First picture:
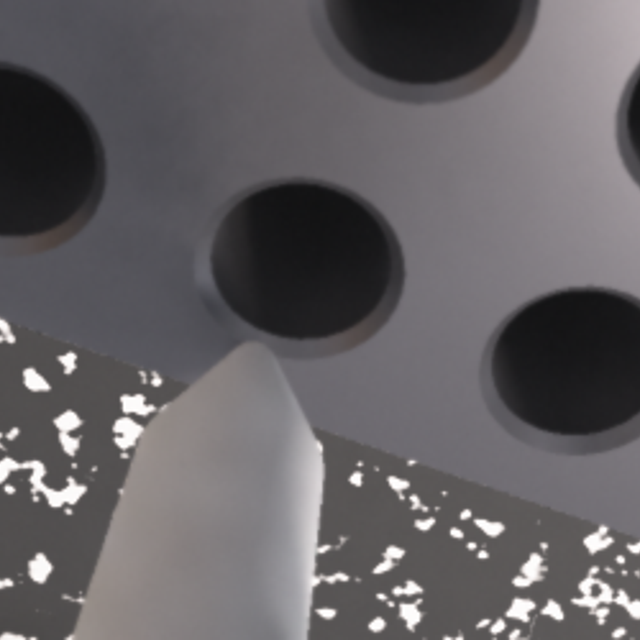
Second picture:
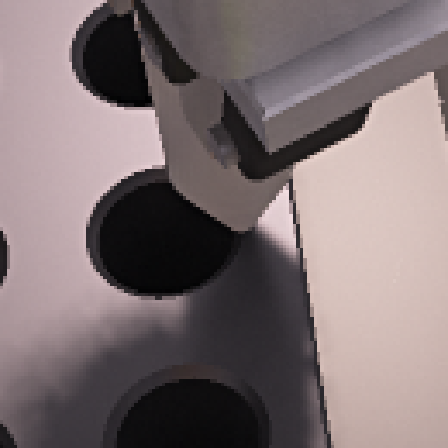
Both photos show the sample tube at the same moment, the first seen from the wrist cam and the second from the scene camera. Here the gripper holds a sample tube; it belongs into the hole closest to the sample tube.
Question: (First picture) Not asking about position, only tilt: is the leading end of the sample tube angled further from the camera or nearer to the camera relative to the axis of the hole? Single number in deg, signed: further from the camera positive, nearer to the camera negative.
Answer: -1
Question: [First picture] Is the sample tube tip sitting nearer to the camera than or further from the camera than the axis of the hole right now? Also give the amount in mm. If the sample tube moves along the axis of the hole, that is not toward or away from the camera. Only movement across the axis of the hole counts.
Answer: Further, 10 mm
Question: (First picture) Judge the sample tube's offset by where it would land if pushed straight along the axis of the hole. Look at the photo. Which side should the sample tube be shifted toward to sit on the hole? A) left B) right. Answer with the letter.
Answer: B
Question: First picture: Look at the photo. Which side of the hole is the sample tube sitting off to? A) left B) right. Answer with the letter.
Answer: A
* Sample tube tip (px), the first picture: (253, 358)
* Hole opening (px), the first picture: (299, 271)
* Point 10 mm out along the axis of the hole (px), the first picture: (289, 332)
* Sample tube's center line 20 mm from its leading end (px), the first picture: (219, 513)
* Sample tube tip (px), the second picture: (241, 218)
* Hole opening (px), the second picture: (164, 231)
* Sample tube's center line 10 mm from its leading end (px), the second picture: (235, 178)
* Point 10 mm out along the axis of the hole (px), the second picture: (154, 190)
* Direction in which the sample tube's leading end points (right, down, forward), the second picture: [-0.05, 0.55, 0.83]
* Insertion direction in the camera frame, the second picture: [-0.04, 0.55, 0.83]
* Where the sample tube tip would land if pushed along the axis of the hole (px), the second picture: (242, 224)
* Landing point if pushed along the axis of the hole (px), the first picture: (255, 349)
